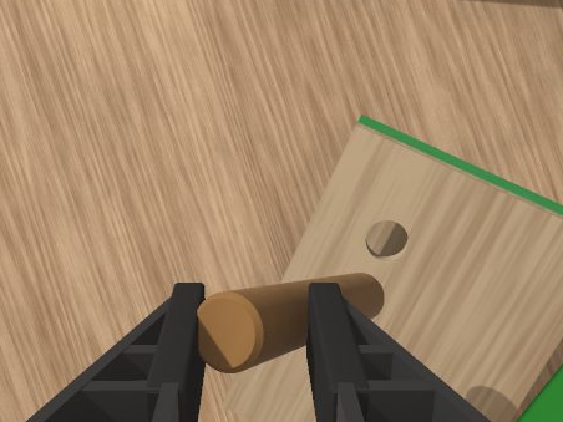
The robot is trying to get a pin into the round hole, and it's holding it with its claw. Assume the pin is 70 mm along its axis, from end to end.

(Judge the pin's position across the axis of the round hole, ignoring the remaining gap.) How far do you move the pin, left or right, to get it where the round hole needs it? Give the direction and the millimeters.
6.6 mm right
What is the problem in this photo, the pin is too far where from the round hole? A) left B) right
A
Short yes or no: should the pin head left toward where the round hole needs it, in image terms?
No
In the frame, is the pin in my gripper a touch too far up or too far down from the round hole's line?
down
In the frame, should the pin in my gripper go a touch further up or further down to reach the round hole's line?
up
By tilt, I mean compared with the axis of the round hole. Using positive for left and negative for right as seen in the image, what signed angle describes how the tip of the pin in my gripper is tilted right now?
-16°
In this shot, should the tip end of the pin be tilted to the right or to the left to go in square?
It should be tilted to the left.
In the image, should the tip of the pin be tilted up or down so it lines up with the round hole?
up
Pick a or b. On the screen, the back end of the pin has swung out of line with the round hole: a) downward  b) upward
b
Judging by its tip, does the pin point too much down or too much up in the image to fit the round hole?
down
